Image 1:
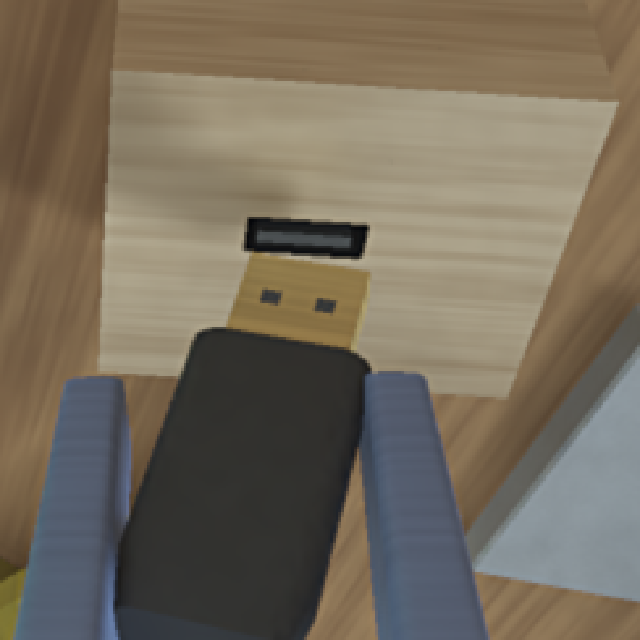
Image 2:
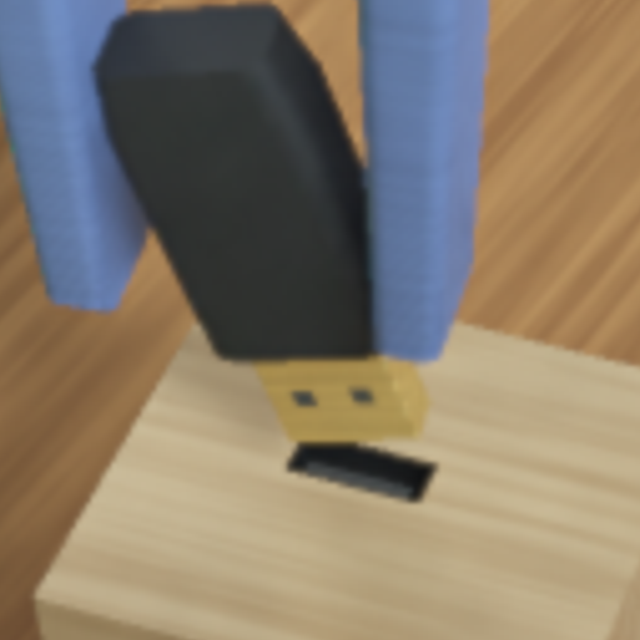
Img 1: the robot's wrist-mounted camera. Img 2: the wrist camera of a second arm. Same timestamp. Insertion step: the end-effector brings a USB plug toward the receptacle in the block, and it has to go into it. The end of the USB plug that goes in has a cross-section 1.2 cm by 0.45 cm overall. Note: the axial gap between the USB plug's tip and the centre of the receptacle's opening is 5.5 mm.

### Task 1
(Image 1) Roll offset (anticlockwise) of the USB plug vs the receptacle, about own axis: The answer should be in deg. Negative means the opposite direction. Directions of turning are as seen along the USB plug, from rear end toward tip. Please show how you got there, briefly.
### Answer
Across its tip, its midline runs from (251, 266) to (370, 285)
Matched to the receptacle, that would run from (251, 261) to (369, 290)
So it's rolled about 7° anticlockwise
Answer: 7
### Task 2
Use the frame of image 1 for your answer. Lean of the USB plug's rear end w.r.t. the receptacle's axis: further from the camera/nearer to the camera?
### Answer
Further
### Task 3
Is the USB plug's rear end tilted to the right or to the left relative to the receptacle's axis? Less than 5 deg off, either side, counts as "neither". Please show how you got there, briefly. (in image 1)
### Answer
Tip at (310, 275)
30 mm back along its center line: (235, 521)
If it were straight, that would be at (326, 521)
The difference has a component of 90.9 px to the left
At about 11.8 px/mm, that's 90.9 / 11.8 = 7.7 mm
Its rear end leans asin(7.7 / 30) = 15° that way, so its tip points to the right
Answer: Left
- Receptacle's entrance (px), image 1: (305, 238)
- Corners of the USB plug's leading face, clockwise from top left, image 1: (251, 250), (371, 269), (369, 300), (251, 281)
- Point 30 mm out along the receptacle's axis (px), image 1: (319, 469)
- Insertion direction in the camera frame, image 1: [0.05, -0.72, 0.69]
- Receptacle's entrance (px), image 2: (361, 467)
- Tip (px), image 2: (361, 423)
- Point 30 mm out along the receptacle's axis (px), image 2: (341, 207)
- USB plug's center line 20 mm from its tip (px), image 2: (283, 254)
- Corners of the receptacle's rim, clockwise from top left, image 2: (305, 429), (439, 464), (419, 505), (283, 470)
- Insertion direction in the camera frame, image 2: [-0.04, 0.62, 0.79]
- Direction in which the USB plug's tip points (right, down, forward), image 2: [0.22, 0.60, 0.77]
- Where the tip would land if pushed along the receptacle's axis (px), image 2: (364, 467)
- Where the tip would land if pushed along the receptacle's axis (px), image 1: (307, 238)
